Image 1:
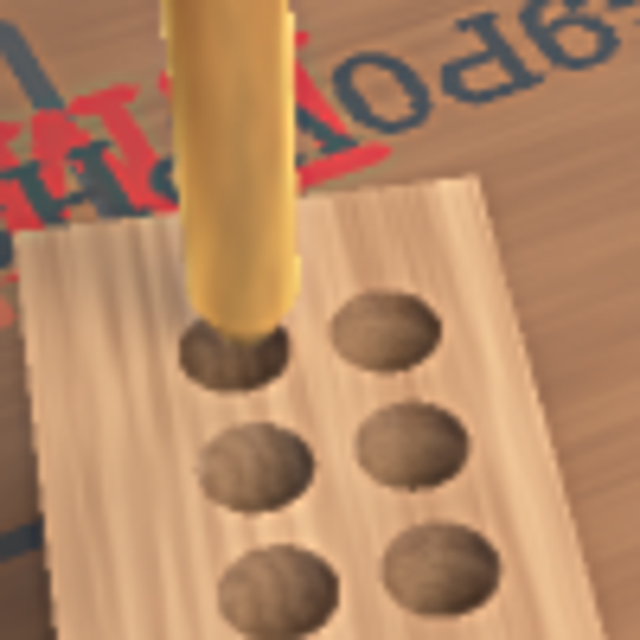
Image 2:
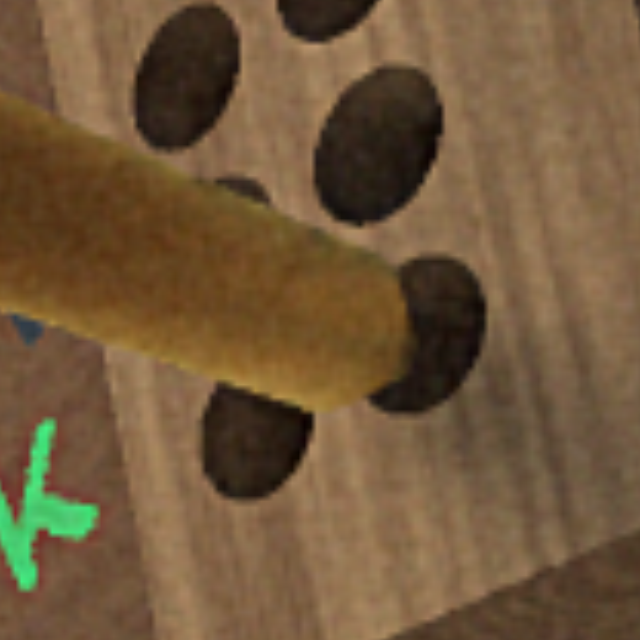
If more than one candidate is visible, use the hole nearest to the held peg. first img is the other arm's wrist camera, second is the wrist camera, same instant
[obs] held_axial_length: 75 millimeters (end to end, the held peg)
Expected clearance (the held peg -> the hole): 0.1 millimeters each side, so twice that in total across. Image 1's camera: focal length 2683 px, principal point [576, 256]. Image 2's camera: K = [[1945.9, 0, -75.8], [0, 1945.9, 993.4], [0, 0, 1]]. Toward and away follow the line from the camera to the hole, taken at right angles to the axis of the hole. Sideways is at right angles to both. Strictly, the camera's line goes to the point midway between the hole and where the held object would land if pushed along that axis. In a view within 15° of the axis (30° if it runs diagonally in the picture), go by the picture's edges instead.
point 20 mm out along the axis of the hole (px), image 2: [218, 261]
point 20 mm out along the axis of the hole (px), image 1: [224, 192]
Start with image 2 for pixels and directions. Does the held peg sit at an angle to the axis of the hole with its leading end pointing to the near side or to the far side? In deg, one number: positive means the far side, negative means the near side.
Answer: 0
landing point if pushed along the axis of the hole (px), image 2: [405, 356]
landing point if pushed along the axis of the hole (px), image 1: [246, 342]
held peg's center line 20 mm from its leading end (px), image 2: [188, 274]
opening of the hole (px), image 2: [417, 335]
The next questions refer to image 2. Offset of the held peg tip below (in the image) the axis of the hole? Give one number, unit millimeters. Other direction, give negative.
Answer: 1.4
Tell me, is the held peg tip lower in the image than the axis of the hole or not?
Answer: yes
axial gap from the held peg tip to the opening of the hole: 1.5 mm
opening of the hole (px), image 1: [235, 350]
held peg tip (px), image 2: [391, 351]
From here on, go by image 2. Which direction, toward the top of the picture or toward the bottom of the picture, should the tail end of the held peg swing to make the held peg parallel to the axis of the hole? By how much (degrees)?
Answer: down, 1°
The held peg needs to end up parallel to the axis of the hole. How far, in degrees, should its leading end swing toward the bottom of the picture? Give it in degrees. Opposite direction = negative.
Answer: -1
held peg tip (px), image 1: [246, 330]
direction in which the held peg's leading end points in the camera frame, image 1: [-0.05, 0.68, 0.73]
